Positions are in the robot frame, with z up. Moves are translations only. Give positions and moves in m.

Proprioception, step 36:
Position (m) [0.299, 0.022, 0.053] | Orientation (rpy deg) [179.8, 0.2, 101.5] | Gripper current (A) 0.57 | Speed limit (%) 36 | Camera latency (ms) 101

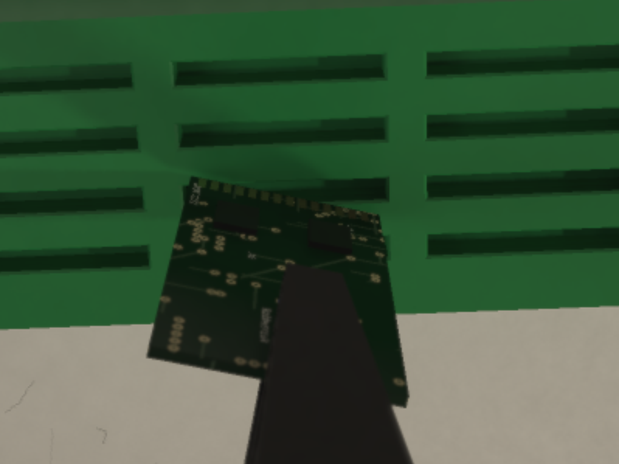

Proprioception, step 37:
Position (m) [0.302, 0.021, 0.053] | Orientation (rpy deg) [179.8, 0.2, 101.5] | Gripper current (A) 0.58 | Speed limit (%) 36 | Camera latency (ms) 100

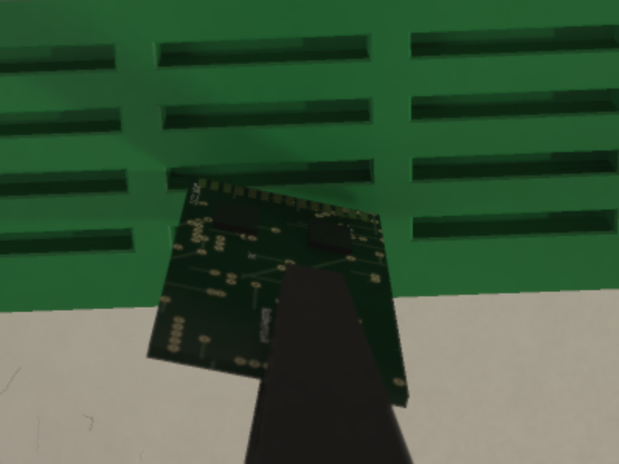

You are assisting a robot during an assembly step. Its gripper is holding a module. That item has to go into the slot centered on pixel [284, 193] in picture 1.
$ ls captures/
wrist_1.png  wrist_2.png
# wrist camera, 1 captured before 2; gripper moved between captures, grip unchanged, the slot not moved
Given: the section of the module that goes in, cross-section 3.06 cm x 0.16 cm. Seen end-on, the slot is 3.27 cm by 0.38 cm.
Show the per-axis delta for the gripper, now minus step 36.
[0.003, -0.001, 0.000]
